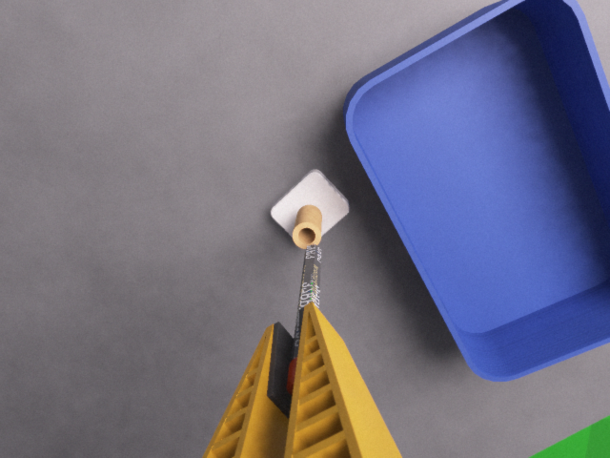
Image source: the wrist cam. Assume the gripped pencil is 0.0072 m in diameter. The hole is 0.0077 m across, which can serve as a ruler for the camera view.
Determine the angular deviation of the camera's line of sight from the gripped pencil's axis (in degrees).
22°
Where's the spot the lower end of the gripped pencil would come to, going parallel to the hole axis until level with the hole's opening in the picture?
(313, 242)
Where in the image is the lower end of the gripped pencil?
(313, 243)
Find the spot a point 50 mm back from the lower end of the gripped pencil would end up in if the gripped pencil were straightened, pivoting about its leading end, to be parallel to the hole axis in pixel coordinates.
(308, 298)
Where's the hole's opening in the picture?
(306, 235)
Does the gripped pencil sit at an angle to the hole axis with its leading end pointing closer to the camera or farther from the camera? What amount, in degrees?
0°
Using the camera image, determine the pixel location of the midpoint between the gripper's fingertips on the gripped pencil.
(305, 334)
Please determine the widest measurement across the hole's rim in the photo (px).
17 px
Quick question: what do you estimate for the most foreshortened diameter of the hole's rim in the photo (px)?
16 px
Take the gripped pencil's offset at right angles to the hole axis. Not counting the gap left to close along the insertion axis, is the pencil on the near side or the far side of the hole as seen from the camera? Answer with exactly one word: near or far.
far
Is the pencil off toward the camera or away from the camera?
away from the camera
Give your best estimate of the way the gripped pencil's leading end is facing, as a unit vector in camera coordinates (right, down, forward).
[0.05, -0.34, 0.94]
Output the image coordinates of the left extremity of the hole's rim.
(298, 235)
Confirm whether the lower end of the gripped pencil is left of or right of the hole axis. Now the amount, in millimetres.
Right, 3.4 mm
